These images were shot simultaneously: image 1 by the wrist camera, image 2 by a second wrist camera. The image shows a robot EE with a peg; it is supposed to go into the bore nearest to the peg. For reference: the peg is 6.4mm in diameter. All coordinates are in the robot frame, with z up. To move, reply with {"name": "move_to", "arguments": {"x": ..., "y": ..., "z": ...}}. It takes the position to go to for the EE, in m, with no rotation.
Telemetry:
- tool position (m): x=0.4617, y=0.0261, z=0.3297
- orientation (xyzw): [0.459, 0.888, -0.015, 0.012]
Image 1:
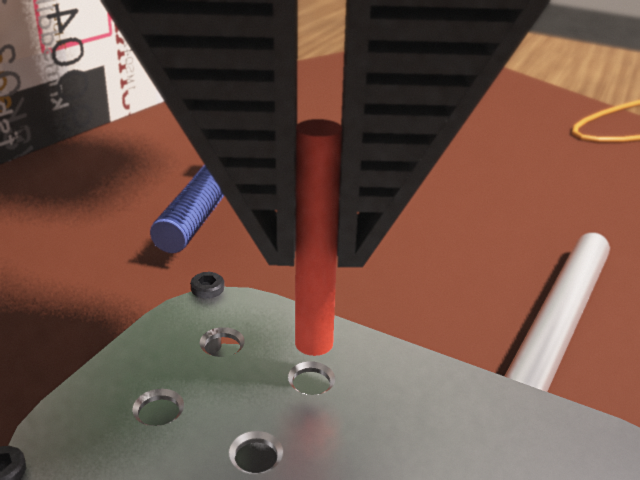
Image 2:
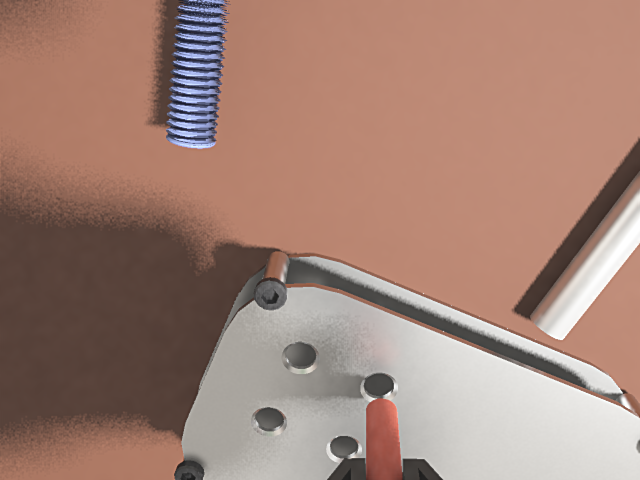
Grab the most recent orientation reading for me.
[0.459, 0.888, -0.015, 0.012]
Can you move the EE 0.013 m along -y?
{"name": "move_to", "arguments": {"x": 0.4617, "y": 0.0131, "z": 0.3297}}
